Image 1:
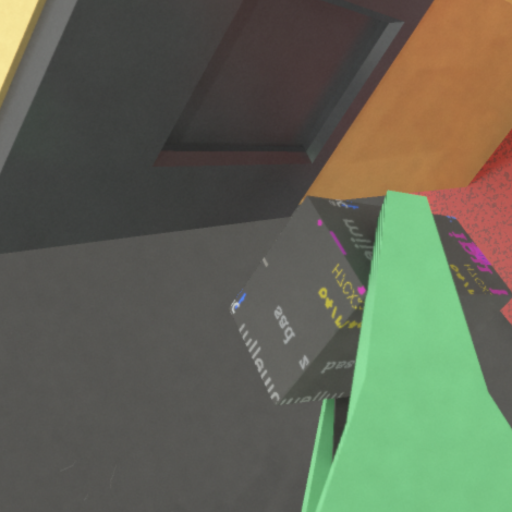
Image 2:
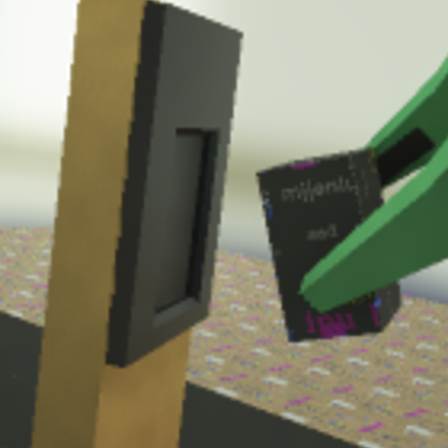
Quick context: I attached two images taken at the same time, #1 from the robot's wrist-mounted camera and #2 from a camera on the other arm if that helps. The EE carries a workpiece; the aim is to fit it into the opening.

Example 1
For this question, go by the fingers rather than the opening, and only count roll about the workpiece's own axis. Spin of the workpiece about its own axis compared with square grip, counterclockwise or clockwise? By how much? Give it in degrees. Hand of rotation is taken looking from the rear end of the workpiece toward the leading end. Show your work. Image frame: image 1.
Across its leading end, its midline runs from x=310, y=307 to x=388, y=206
Square in the fingers, that would run from x=333, y=303 to x=363, y=207
So it's rolled about 23° clockwise
Answer: Clockwise, 23 deg

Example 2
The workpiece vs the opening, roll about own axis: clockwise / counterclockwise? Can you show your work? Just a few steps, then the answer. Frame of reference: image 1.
Across its leading end, its midline runs from x=310, y=307 to x=388, y=206
Matched to the opening, that would run from x=307, y=307 to x=391, y=206
So it's rolled about 3° counterclockwise
Answer: Counterclockwise

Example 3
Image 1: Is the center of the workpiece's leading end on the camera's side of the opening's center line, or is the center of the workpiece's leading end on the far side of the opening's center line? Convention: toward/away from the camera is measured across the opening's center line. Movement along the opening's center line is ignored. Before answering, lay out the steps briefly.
Image 1: leading end at x=347, y=259, opening at x=291, y=86
Image 2: leading end at x=288, y=247, opening at x=188, y=222
Let g be the gap along the axis, d the offset away from image 1's camera, and s the offset downward in image 1
s ≈ 16.5 mm
In image 1 it looks 29.5 mm out along the axis: 0.86 g + 0.51 d - 0.03 s = 29.5
In image 2 it looks 2.1 mm across the axis (down is positive): 0.96 d - 0.28 s = 2.1
Solving: g = 30.7 mm, d = 7.0 mm
Answer: Far side

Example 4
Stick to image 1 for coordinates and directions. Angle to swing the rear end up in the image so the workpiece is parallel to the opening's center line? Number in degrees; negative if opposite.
+10

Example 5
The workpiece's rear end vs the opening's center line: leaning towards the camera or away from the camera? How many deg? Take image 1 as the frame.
Towards, 15 deg

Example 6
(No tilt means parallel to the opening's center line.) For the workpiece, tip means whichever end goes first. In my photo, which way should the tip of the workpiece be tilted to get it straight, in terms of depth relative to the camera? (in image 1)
Toward the camera

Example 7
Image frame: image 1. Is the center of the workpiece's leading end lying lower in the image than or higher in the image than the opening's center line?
Lower

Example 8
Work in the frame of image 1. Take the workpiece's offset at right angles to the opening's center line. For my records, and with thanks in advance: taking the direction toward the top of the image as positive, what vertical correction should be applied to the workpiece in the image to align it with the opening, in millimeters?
+16.5 mm

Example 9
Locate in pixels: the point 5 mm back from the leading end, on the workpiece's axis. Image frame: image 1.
x=359, y=278

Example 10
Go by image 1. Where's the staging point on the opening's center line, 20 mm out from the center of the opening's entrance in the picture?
x=359, y=150

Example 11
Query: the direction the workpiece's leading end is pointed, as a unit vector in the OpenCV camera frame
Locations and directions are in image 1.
[-0.47, -0.70, 0.54]

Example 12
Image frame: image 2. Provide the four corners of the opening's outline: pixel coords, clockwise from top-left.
x=178, y=136, x=217, y=136, x=197, y=297, x=156, y=319

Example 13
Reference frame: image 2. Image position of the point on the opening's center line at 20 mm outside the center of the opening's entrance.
x=261, y=234

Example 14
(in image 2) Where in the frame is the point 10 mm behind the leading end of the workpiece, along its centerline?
x=329, y=241

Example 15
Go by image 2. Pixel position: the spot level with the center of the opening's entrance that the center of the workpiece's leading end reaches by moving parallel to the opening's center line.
x=167, y=228

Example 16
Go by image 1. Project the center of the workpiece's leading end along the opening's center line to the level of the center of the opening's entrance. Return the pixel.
x=247, y=158

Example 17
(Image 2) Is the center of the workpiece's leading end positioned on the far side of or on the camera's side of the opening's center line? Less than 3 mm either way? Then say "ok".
Camera's side

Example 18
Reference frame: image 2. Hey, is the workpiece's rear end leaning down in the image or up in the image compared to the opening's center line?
Up

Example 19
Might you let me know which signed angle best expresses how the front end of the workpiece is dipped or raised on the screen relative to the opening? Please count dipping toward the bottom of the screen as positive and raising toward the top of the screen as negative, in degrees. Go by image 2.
+17°

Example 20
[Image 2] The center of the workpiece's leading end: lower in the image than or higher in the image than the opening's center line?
Lower
